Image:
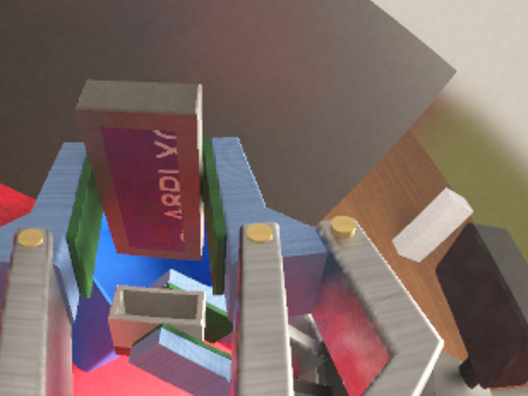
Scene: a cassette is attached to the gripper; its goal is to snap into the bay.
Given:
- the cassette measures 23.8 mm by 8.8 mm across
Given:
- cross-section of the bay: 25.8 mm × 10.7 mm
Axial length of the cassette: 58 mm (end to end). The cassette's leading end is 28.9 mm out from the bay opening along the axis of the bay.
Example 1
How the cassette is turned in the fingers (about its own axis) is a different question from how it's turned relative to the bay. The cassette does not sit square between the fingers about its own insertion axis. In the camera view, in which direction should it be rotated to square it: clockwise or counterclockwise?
Counterclockwise

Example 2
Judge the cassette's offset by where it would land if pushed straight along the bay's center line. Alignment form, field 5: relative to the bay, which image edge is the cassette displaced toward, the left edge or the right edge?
Right edge

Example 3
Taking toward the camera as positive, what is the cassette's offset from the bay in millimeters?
1.2 mm

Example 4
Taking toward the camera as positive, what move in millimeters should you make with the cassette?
-1.2 mm

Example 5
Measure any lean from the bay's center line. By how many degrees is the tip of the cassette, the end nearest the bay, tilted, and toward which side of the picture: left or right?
3° to the right

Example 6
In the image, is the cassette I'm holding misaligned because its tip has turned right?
Yes

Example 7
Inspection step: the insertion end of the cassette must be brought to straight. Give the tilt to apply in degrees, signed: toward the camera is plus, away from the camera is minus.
16°

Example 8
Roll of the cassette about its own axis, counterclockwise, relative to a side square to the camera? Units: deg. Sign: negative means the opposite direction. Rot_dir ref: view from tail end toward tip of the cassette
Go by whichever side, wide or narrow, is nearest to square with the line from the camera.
-15
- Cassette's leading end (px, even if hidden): [160, 245]
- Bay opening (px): [157, 304]
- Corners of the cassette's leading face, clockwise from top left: [123, 230], [202, 236], [199, 260], [118, 253]
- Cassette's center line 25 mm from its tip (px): [152, 194]
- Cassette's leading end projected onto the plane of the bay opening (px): [165, 306]
